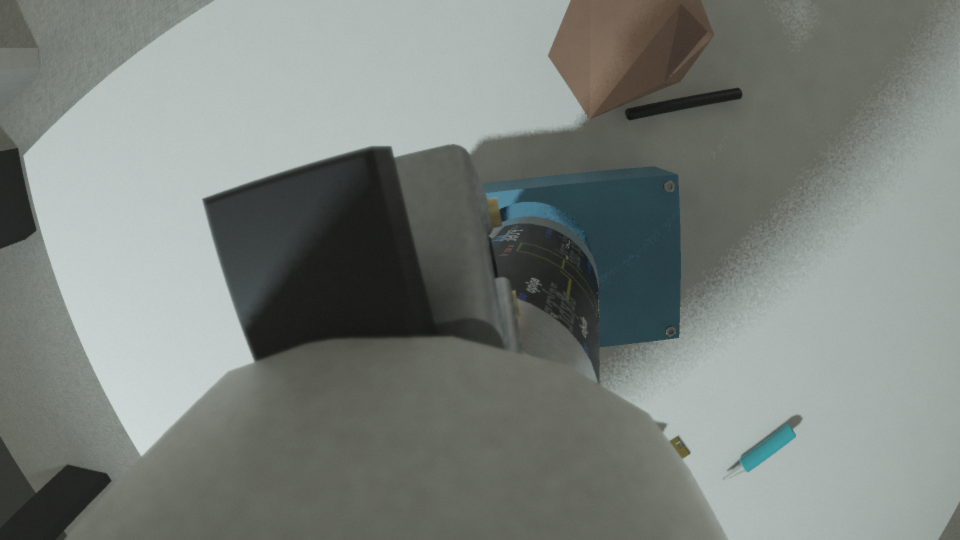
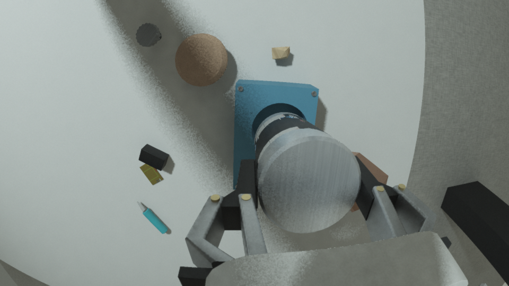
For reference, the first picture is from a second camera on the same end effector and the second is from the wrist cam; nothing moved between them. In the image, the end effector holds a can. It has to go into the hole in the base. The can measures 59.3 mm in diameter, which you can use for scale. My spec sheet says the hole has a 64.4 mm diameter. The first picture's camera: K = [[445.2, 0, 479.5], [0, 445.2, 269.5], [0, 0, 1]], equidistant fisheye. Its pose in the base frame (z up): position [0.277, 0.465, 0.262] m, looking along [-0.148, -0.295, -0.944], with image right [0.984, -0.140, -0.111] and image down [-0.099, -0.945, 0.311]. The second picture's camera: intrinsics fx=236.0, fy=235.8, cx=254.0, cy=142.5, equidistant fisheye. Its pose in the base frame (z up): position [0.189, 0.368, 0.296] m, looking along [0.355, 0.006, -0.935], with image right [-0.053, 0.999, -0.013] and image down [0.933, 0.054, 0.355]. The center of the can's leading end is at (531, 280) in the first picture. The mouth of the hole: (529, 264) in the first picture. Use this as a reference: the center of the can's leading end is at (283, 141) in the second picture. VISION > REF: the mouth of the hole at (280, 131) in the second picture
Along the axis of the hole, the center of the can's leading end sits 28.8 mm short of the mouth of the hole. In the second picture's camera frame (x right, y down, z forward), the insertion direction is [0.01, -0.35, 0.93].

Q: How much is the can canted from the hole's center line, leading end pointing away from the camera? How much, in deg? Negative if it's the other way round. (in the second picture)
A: 6
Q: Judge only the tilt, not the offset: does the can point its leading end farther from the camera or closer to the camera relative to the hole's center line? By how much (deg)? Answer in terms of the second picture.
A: 6° farther
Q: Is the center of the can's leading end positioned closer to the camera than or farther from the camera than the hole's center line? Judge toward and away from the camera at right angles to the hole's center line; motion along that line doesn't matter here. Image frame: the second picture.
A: Farther
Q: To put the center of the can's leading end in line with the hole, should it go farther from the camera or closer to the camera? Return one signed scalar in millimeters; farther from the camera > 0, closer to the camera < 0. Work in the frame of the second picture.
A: -1.6
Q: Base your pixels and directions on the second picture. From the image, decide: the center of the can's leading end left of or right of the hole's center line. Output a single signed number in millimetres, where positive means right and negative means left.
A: 0.6
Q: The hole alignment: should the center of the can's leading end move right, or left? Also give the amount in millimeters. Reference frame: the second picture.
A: 0.6 mm left
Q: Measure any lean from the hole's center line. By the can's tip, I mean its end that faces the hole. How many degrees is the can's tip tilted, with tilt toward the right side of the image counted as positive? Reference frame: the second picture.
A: -4°
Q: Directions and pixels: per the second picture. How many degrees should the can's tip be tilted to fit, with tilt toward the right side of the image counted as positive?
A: 4°
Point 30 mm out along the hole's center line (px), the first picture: (529, 284)
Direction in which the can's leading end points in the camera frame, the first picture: [0.24, -0.30, 0.92]
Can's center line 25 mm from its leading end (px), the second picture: (287, 147)
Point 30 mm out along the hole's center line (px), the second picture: (282, 140)
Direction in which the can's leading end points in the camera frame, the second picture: [-0.02, -0.23, 0.97]
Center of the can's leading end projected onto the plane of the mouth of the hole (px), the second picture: (281, 132)
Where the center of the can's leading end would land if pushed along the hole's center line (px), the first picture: (531, 261)
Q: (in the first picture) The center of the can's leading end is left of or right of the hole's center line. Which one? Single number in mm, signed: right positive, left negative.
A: 1.1
